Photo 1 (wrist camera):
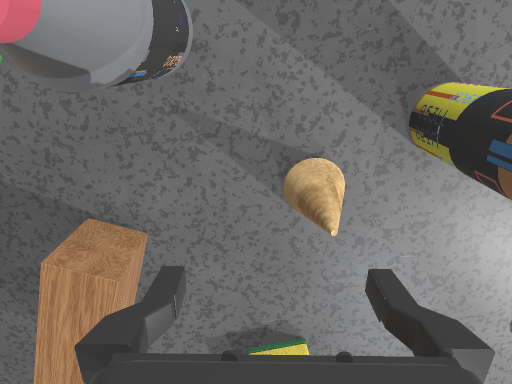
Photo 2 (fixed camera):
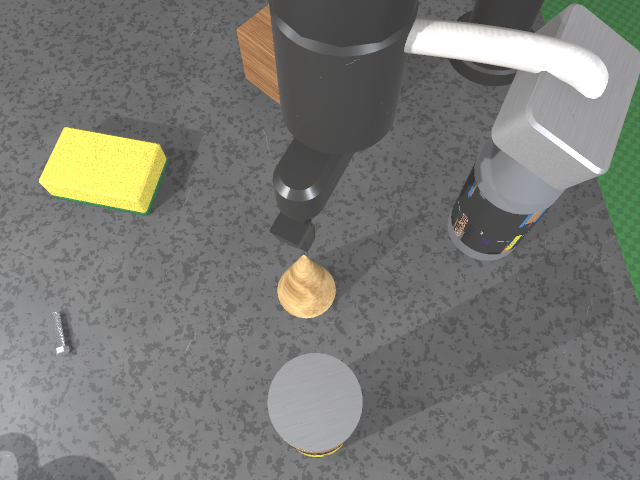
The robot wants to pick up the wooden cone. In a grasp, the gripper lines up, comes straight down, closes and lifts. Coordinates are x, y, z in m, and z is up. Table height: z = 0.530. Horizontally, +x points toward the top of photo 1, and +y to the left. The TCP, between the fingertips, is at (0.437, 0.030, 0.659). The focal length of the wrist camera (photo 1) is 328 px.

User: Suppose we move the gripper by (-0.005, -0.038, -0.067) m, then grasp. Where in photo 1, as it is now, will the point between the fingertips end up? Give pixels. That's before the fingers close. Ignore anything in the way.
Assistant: (329, 220)

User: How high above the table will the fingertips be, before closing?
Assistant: 0.061 m

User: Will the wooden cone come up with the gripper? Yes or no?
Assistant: Yes
